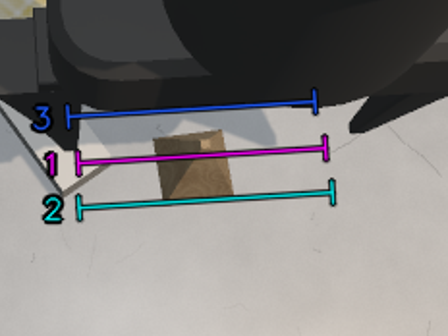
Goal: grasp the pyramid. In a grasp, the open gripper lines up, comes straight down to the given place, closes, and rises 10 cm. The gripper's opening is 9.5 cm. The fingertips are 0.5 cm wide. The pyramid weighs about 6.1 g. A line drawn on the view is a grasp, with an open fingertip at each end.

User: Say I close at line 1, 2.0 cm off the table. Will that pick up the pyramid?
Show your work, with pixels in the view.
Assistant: Open fingertips: (78, 163) and (325, 148)
Way in: clear.
The fingers overlap it by 1.3 cm from their tips.
Width at the pads: 1.3 cm
Once gripped, the pads press on it about 20° from head-on.
Weight: about 6.1 g
Center of mass: (196, 161), 0.1 cm horizontally from the middle of where it's gripped
The pads can hold that.
Answer: Yes.
